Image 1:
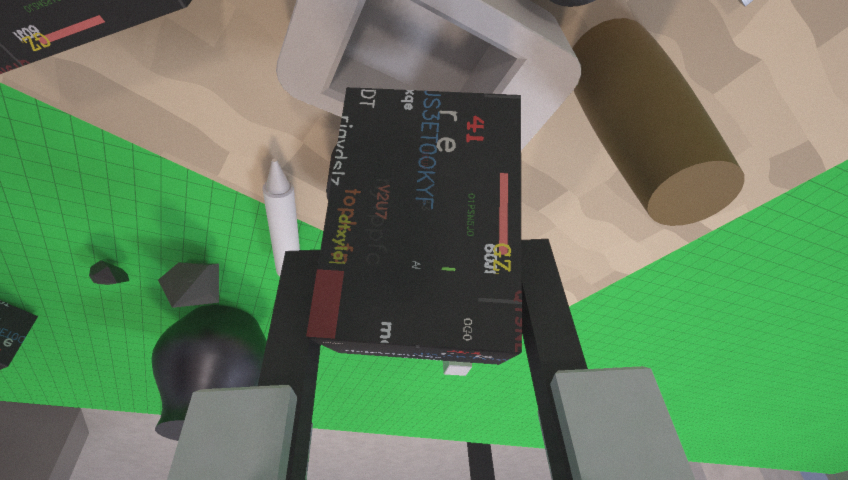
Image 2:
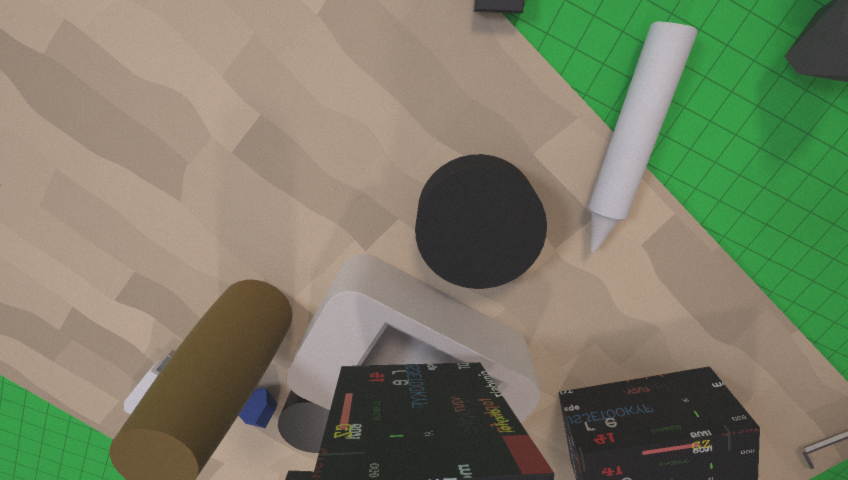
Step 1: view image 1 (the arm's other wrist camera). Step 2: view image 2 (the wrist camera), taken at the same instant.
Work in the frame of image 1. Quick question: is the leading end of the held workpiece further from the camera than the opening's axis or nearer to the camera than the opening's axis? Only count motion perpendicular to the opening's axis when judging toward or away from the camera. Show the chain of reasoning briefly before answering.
Image 1: leading end at x=433, y=126, opening at x=421, y=76
Image 2: leading end at x=411, y=413, opening at x=421, y=390
Let g be the gap along the axis, d the offset away from image 1's camera, and s the offset to the right in image 1
s ≈ 2.3 mm
In image 1 it looks 15.4 mm out along the axis: 0.49 g + 0.87 d - 0.01 s = 15.4
In image 2 it looks 8.0 mm out along the axis: 0.68 g - 0.73 d + 0.07 s = 8.0
Solving: g = 19.0 mm, d = 7.0 mm
So: Further

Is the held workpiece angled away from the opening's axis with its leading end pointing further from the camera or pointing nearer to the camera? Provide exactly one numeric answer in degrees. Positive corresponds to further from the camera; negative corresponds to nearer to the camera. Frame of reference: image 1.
-21

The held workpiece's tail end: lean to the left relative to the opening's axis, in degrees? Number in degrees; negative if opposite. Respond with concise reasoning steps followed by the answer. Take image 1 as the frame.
Leading end at x=433, y=126
50 mm back along its center line: x=421, y=277
If it were straight, that would be at x=445, y=246
The difference has a component of 27.3 px to the left
At about 3.76 px/mm, that's 27.3 / 3.76 = 7.3 mm
Its tail end leans asin(7.3 / 50) = 8° that way, so its leading end points to the right
So: 8

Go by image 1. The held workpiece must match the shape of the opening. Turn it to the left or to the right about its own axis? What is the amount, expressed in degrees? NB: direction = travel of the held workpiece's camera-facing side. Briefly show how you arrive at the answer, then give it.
Across its leading end, its midline runs from x=356, y=122 to x=510, y=130
Matched to the opening, that would run from x=360, y=99 to x=495, y=149
So it's rolled about 30° to the left
So: Right, 30 degrees

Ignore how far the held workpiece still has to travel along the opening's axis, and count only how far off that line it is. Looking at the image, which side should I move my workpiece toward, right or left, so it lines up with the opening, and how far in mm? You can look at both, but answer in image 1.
Left, 2.3 mm

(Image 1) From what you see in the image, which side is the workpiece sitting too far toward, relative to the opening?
The right

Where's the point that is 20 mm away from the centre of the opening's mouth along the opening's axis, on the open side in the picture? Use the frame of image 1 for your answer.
x=424, y=110

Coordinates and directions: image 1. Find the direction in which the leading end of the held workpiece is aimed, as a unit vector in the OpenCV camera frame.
[0.07, -0.93, 0.35]

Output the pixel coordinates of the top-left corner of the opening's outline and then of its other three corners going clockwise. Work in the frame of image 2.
x=387, y=327, x=502, y=385, x=450, y=446, x=342, y=395

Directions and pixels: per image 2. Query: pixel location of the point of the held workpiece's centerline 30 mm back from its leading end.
x=418, y=458

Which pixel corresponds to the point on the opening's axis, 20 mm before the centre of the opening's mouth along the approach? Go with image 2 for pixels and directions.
x=418, y=430

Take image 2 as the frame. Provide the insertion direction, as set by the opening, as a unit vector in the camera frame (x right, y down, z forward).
[0.03, -0.39, 0.92]

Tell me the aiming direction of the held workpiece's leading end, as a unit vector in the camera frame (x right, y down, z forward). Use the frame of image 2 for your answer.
[-0.10, -0.03, 0.99]

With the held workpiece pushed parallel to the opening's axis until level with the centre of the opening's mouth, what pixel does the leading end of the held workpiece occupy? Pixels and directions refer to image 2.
x=414, y=377

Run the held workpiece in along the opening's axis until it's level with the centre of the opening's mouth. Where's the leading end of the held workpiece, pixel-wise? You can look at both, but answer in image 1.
x=430, y=93
